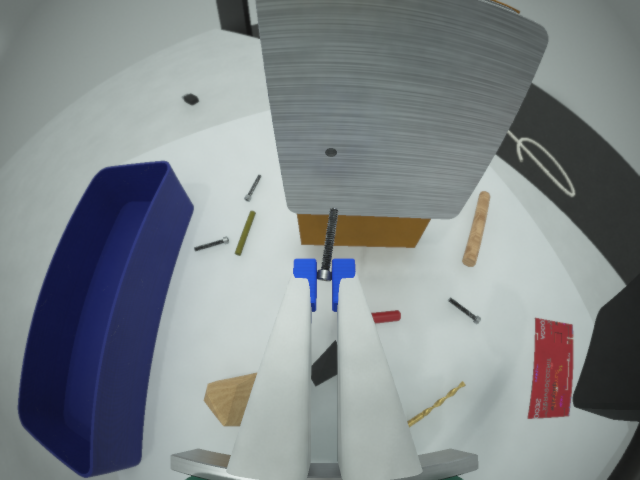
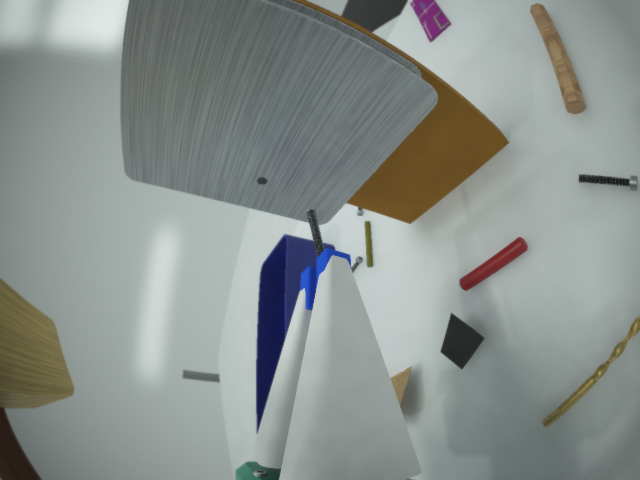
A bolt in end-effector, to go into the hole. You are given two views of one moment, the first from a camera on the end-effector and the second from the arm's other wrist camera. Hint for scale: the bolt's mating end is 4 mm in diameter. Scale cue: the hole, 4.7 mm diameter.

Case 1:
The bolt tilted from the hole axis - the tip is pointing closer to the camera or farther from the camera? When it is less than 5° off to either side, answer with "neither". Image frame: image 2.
closer

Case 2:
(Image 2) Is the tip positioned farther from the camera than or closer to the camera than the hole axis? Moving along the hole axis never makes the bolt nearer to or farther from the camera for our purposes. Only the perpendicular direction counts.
farther

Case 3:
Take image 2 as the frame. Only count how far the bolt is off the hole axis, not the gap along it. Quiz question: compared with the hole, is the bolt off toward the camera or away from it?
Away from it

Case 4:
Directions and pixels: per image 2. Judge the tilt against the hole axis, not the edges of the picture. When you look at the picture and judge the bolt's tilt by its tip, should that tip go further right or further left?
The tip should go further right.

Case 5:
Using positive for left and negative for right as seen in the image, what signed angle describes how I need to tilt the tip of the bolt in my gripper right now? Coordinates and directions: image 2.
-12°
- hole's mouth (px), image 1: [331, 152]
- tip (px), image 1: [334, 209]
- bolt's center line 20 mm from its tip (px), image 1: [327, 254]
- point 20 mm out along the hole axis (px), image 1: [329, 190]
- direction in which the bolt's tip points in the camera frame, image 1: [0.15, -0.95, 0.27]
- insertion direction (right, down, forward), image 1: [0.03, -0.86, 0.51]
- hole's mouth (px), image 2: [262, 181]
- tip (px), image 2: [311, 210]
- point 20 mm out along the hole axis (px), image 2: [257, 218]
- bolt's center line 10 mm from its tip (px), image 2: [315, 232]
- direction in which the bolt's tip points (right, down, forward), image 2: [-0.22, -0.93, 0.31]
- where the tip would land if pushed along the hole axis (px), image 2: [310, 191]
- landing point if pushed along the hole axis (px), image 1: [334, 190]

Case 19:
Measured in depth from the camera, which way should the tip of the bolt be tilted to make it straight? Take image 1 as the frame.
Away from the camera

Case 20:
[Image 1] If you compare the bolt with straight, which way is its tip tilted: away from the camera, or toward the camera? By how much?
Toward the camera, 15 degrees
